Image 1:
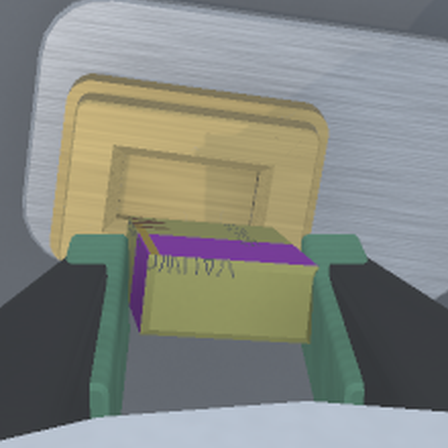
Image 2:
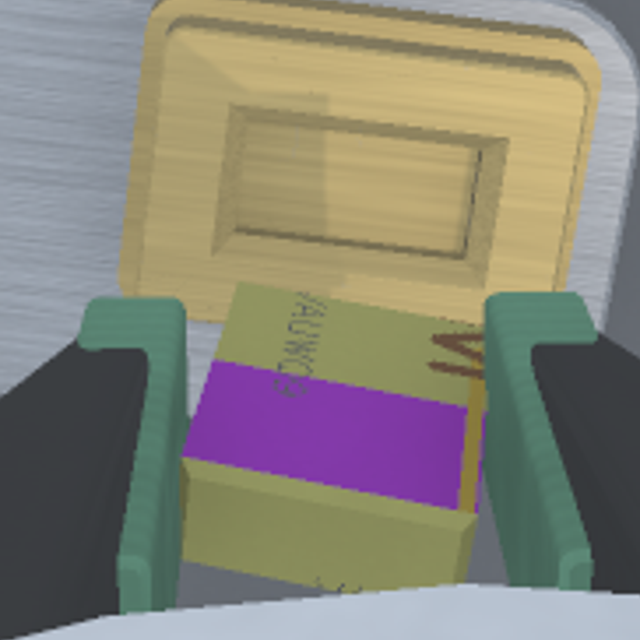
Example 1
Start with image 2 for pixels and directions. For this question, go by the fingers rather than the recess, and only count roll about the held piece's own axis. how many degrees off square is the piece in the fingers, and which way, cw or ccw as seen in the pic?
6° cw
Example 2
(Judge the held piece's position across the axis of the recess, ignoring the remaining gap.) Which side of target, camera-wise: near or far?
Far.
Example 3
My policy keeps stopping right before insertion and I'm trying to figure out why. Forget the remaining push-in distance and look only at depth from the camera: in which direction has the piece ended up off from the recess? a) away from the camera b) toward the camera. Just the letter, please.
a
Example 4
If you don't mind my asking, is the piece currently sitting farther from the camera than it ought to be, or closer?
farther
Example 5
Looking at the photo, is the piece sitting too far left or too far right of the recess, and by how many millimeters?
Too far left, 1 mm
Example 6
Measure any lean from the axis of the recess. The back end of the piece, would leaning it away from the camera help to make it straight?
No
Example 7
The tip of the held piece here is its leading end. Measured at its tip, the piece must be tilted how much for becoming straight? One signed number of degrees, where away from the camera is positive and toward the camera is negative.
+10°
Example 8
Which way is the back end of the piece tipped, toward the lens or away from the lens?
Away from the lens
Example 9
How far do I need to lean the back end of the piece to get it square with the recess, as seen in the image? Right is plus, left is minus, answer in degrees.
11°
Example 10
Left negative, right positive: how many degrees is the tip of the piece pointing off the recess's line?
11°
